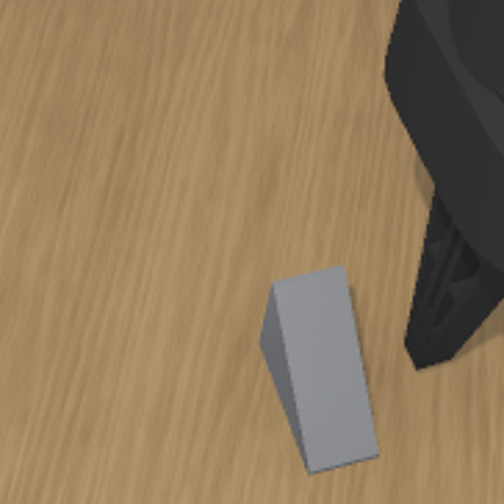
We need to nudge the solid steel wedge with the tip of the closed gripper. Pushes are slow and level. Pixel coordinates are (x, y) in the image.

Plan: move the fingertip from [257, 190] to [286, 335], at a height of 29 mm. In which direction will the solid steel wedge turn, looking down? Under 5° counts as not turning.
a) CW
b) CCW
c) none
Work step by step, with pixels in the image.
In the image, it goes mostly down.
The center of mass is at [314, 360]. Projected to the push's height, it's at [320, 341].
The push's line passes left of the center of mass.
Pushing down, left of the center of mass, turns it counterclockwise.
Answer: b
